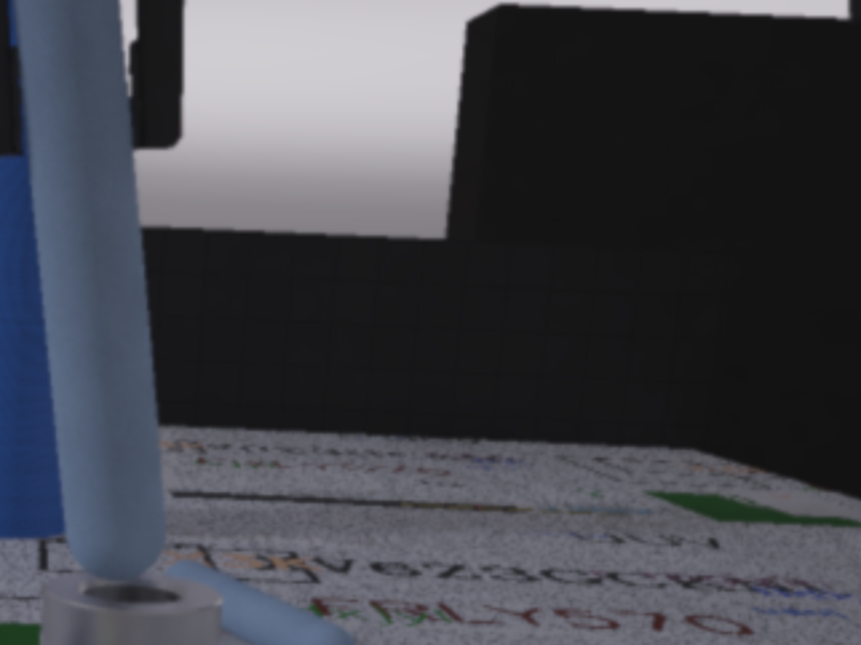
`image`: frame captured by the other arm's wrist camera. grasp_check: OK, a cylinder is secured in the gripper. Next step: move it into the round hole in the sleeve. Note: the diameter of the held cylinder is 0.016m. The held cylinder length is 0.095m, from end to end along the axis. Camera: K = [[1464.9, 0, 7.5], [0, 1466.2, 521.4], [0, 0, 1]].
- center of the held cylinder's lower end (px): [120, 579]
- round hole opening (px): [132, 590]
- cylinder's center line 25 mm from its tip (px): [106, 424]
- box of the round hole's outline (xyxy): [82, 578, 183, 602]
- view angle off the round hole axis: 77°
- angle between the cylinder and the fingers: 3°
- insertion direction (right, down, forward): [-0.04, 0.98, 0.18]
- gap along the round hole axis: 2 mm
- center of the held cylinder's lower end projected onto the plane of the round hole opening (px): [120, 590]
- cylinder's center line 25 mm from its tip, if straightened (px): [129, 424]
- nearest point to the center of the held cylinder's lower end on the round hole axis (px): [133, 578]
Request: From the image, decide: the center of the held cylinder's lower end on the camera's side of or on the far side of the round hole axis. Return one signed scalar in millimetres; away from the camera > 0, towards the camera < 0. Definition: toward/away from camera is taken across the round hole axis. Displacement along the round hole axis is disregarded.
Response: -1
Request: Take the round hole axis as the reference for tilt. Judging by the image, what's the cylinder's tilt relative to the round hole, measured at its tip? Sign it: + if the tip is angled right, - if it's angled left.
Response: 8°
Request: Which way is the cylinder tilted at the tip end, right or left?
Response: Right
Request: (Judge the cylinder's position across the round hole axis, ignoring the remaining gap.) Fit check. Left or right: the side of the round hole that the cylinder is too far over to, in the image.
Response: Left
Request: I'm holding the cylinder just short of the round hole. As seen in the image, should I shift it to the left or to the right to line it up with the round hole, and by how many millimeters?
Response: To the right, 2 mm
